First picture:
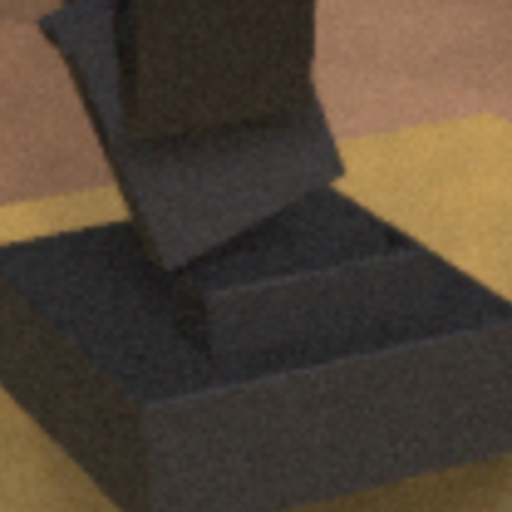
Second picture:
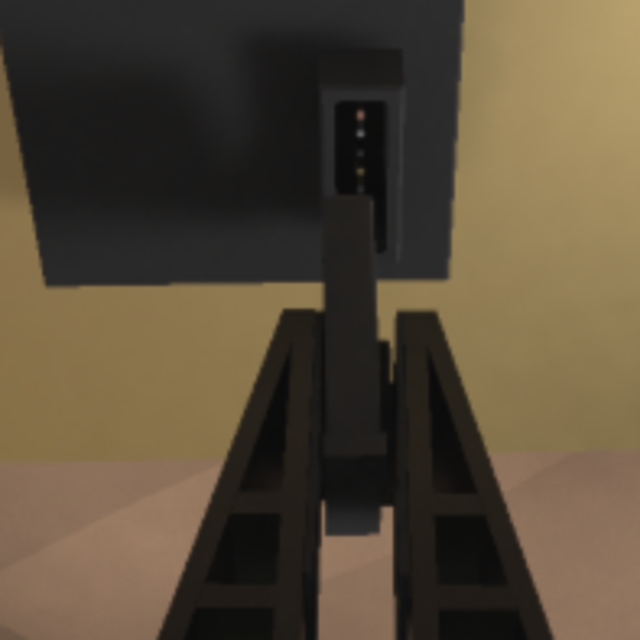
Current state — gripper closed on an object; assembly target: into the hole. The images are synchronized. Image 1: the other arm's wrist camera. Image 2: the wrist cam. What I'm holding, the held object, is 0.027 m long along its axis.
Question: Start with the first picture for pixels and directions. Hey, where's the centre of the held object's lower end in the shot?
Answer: (248,216)
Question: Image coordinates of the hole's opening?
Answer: (302,256)
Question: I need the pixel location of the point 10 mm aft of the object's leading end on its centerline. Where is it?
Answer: (213,129)
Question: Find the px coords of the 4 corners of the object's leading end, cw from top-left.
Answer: (147,258), (326,160), (349,175), (167,275)
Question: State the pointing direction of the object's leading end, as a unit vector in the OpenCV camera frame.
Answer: [0.30, 0.81, 0.50]
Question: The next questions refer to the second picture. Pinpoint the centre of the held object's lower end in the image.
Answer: (346,244)
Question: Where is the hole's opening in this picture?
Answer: (361,180)
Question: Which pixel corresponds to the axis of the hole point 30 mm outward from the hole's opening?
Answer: (369,401)
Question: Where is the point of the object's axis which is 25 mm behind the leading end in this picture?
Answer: (353,478)
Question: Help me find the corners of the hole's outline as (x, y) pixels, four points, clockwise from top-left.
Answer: (334,101), (388,100), (385,253), (336,254)
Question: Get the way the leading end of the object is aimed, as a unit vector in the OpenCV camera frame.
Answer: [-0.04, -0.82, 0.58]
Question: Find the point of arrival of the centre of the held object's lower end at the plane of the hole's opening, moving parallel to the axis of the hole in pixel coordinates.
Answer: (345,215)
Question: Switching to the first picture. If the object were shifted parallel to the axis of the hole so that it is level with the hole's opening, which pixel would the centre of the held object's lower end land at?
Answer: (250,260)
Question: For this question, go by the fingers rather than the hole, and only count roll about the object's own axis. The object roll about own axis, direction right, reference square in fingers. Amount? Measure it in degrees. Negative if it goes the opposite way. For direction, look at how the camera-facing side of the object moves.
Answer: -0.7
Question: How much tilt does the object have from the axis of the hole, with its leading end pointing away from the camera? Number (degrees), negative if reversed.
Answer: 8.3
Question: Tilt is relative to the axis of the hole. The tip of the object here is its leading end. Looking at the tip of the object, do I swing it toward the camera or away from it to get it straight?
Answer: Toward
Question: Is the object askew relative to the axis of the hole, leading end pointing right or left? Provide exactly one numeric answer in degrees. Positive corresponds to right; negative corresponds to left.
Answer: 16.6
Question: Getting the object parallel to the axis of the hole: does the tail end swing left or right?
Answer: right
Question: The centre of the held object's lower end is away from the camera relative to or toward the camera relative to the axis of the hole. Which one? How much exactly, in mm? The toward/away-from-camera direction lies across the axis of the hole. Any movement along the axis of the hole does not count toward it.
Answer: toward, 0.5 mm
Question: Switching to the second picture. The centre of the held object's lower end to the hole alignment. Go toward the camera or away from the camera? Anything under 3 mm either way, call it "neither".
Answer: toward
